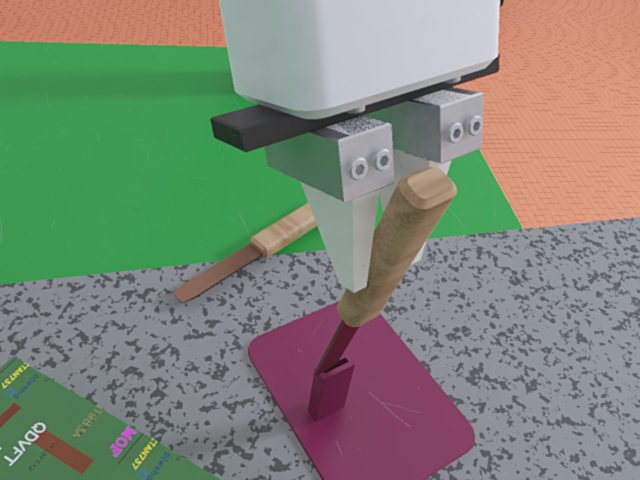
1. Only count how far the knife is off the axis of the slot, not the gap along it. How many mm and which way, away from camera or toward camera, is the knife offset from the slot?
5.1 mm toward the camera.
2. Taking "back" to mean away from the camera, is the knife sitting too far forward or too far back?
too far forward
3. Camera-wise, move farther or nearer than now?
Farther
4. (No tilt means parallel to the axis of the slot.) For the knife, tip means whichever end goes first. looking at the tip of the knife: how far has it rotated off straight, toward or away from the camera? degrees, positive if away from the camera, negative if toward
+9°
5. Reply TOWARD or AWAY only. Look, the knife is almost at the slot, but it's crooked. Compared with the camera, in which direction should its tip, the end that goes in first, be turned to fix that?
TOWARD
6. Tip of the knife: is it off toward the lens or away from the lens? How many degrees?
Away from the lens, 9°
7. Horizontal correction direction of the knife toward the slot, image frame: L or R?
R
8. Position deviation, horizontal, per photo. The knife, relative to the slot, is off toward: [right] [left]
Left
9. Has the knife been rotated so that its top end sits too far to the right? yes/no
yes
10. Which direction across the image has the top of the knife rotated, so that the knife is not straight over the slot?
Right
